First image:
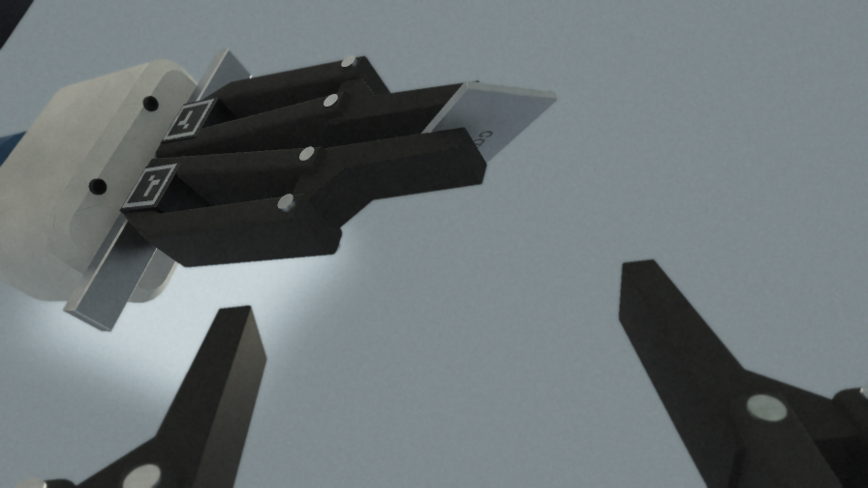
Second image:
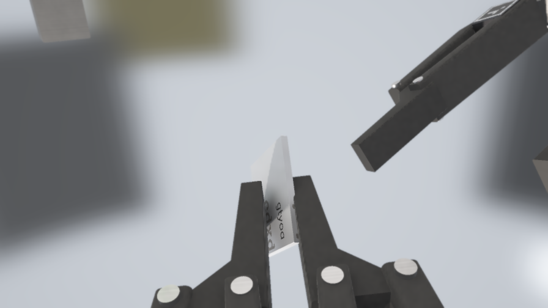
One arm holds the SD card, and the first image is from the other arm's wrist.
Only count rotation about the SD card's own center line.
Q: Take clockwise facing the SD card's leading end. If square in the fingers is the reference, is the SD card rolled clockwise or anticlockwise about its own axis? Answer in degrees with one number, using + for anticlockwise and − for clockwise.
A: 28
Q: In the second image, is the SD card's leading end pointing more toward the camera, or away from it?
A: away
